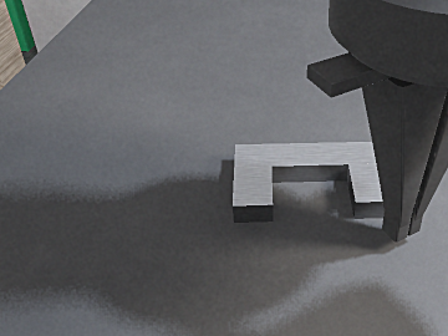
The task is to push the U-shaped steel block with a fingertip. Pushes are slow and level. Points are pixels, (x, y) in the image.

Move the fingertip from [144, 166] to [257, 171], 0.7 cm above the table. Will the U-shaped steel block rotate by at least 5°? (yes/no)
no
